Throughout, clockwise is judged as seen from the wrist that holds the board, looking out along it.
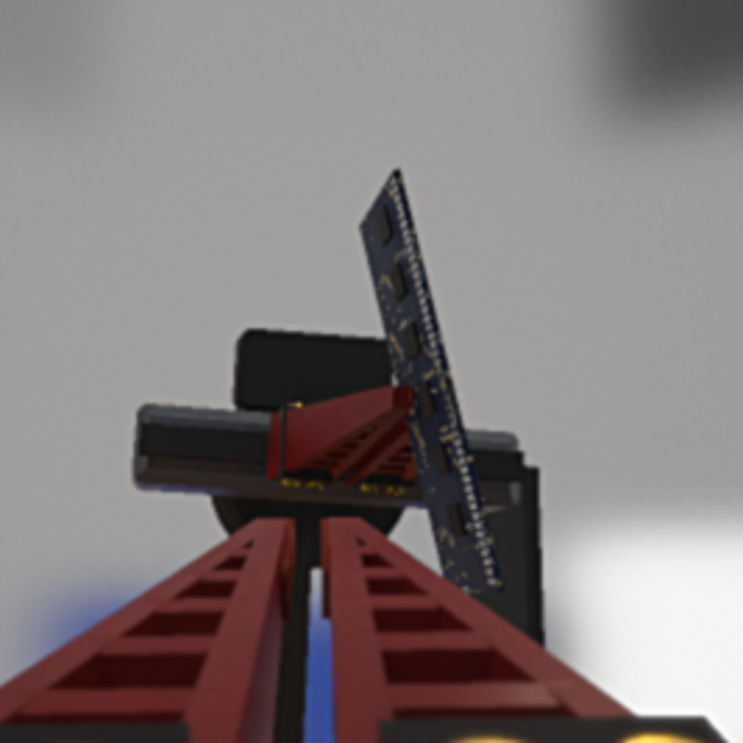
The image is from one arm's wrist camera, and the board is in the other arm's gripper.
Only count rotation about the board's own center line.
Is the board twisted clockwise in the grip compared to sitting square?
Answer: yes
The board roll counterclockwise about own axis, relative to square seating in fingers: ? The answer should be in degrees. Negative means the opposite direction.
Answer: -15.7
